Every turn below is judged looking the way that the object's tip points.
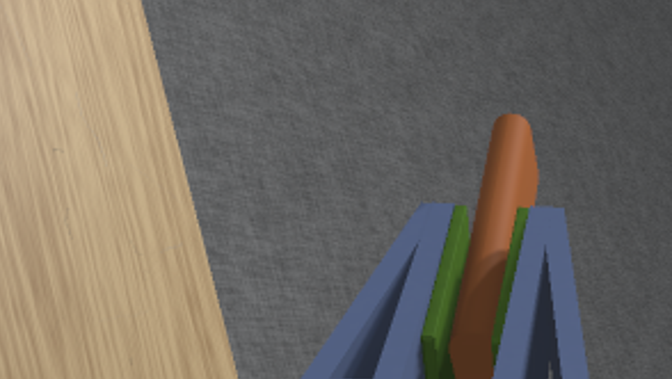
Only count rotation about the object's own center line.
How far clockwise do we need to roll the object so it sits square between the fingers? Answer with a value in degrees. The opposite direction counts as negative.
6
